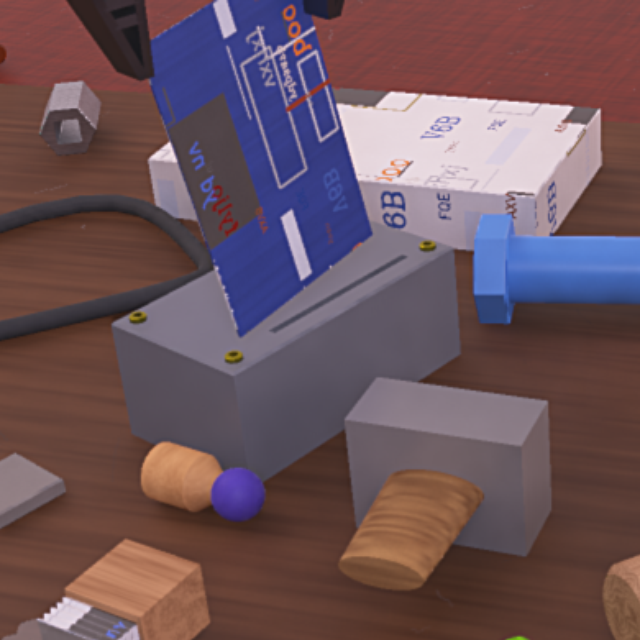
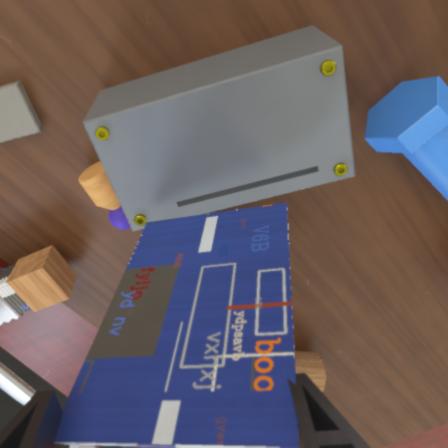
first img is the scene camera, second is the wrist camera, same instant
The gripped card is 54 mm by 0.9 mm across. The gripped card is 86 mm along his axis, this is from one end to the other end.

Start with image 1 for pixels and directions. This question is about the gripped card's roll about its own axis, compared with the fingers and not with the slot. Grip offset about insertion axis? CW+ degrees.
-9°
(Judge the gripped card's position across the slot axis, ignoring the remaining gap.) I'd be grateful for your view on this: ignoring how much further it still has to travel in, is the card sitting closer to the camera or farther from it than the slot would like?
closer
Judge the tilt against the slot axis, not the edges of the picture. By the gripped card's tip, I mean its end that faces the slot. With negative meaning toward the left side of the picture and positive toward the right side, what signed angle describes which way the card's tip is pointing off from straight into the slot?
+9°
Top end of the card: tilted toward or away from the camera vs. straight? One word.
toward
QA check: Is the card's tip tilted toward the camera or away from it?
The tip is tilted 4° away from the camera.
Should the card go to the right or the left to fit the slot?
It should go to the right.
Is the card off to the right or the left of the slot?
It's off to the left.
